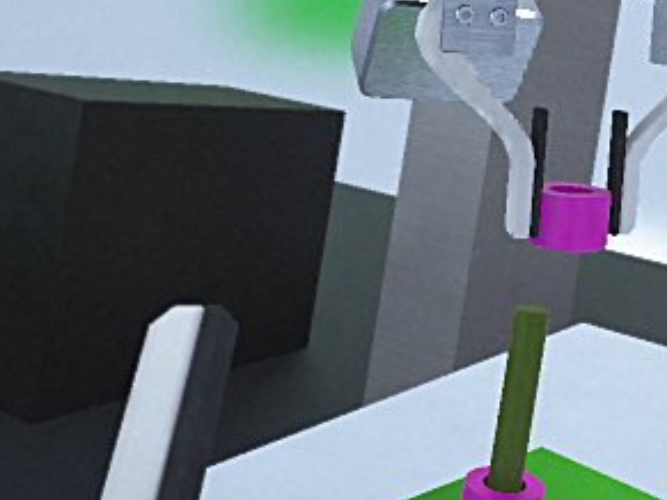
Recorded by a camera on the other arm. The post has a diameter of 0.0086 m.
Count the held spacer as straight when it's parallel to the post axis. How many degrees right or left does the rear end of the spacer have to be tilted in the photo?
5° right.
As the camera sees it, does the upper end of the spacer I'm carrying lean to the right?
No
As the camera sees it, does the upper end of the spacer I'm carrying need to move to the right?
Yes
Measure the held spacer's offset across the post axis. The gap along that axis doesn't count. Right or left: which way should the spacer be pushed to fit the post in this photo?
It should be pushed to the left.
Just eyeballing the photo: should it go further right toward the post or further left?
It should go further left.
